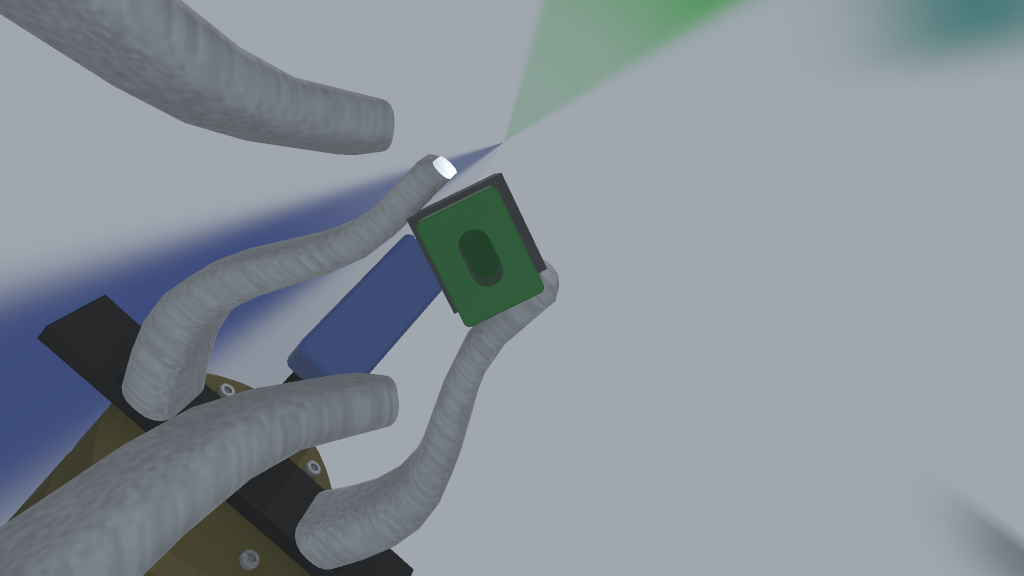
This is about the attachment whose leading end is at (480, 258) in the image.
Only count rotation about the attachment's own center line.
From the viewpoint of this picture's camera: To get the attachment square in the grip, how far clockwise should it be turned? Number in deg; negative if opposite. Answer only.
-19
